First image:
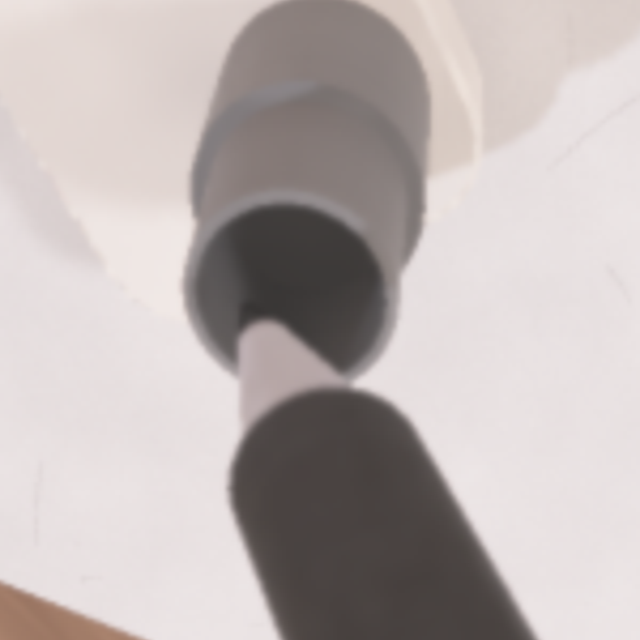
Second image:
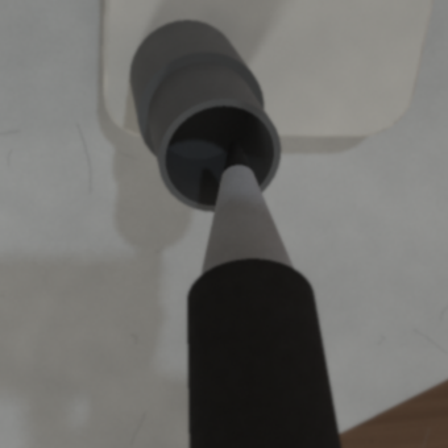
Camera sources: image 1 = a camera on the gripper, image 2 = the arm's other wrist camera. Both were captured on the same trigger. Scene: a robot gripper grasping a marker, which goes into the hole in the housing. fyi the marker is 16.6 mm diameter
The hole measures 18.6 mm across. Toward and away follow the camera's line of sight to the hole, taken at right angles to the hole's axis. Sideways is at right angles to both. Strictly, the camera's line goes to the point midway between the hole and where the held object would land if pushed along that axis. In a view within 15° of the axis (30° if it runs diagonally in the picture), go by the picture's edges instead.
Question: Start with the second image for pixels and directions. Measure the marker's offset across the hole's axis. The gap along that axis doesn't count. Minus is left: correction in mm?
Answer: -3.2 mm
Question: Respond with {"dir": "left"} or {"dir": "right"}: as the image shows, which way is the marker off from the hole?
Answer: {"dir": "right"}
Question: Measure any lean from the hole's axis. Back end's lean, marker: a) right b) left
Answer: b
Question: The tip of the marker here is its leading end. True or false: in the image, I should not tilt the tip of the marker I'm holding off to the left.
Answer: False
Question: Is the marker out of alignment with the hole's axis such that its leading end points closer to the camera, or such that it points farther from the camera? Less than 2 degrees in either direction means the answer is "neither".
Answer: Closer
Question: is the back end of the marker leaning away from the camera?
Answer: yes
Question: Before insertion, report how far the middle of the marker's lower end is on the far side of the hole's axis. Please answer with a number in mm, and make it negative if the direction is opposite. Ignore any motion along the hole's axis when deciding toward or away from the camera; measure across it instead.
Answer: -2.3
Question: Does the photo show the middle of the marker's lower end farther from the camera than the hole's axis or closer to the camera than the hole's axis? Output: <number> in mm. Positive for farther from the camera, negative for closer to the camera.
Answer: -2.3
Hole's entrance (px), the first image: (291, 297)
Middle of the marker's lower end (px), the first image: (247, 310)
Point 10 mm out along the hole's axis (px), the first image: (282, 344)
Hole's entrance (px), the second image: (219, 157)
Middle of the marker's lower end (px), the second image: (234, 144)
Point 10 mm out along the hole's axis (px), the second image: (229, 180)
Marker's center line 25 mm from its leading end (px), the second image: (244, 248)
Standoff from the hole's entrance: 3.0 mm
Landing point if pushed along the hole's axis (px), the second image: (231, 138)
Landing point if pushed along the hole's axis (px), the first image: (250, 296)
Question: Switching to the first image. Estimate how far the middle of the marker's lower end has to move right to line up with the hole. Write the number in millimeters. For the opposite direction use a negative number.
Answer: 3.8
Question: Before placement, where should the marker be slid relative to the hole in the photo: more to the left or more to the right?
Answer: It should be slid more to the right.
